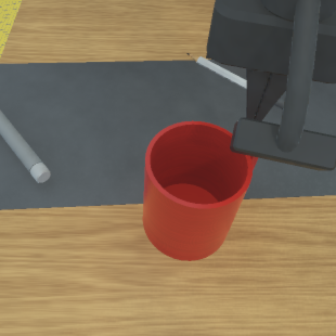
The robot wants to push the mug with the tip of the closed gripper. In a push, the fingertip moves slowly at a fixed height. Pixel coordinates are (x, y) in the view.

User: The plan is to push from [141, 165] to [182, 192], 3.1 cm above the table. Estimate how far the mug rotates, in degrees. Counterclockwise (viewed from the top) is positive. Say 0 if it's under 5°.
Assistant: 0
